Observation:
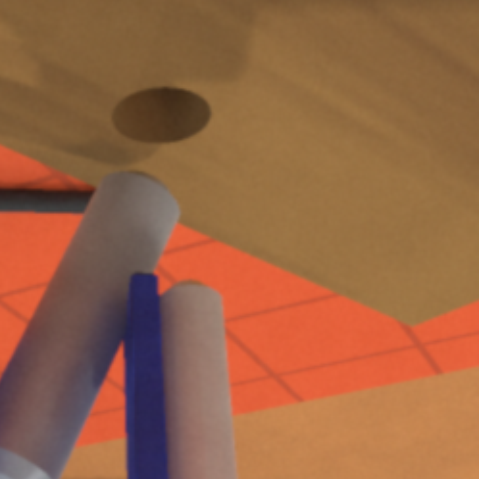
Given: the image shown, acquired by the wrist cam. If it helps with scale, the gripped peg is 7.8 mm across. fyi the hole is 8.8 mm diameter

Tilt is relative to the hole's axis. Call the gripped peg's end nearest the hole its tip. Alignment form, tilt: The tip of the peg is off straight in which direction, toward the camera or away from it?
The tip is off straight by 4° away from the camera.

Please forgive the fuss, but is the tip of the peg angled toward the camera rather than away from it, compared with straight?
No

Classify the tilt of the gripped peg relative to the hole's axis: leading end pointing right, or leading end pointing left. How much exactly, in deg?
24° right

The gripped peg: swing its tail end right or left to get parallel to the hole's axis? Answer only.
right

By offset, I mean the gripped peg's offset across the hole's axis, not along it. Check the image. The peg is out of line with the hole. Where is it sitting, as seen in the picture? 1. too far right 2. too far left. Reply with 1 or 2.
2

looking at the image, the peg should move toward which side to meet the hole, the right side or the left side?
the right side

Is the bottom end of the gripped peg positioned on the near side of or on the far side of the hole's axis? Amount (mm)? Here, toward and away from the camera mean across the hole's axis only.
5.6 mm to the far side

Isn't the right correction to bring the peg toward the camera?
Yes
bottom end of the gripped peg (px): (145, 188)
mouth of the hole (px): (161, 116)
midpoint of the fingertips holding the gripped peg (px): (53, 303)
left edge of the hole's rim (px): (111, 119)
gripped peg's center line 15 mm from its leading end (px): (78, 325)
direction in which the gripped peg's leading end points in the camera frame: [0.39, -0.75, 0.54]
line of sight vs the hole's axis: 56°
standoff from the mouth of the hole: 3.9 mm
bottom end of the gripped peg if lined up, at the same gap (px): (163, 153)
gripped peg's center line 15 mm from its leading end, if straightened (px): (153, 341)
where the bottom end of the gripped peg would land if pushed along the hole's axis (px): (143, 151)
